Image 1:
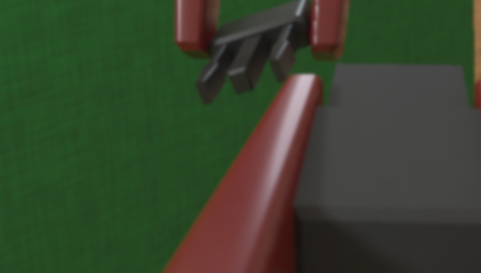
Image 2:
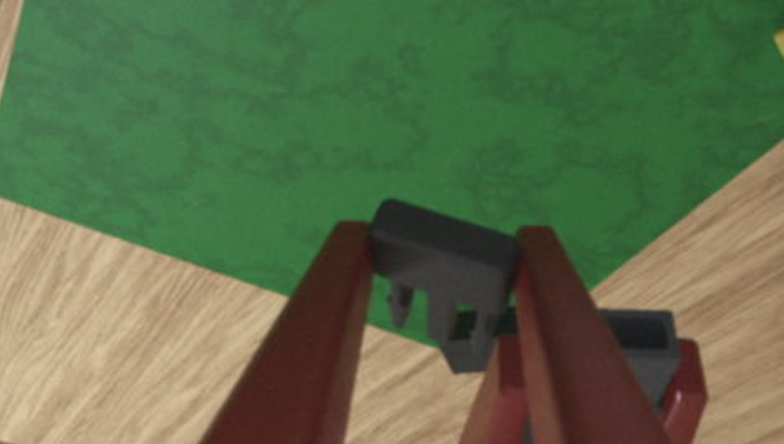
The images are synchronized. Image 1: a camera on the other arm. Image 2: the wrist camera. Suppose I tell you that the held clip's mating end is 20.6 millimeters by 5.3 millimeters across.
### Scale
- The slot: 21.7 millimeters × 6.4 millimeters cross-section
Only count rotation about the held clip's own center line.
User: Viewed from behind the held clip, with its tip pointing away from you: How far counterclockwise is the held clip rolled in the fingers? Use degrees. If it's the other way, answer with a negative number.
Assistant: -18.7
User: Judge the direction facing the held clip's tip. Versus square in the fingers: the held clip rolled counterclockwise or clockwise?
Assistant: Counterclockwise
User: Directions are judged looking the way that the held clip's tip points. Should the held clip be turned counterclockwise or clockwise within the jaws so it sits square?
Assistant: Counterclockwise
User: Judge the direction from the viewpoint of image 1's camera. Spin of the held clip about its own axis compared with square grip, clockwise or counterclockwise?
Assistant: Counterclockwise
